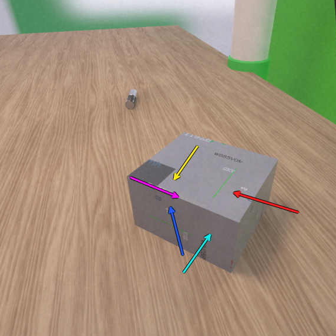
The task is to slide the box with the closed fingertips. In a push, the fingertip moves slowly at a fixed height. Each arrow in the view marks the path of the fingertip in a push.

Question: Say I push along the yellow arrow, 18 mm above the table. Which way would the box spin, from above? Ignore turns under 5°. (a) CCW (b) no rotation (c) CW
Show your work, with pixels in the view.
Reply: The push goes from [197, 146] to [174, 179].
In the view, it goes mostly down.
The center of mass is at [204, 192]. Projected to the push's height, it's at [204, 199].
The push's line passes left of the center of mass.
Pushing down, left of the center of mass, turns it counterclockwise.
Answer: a
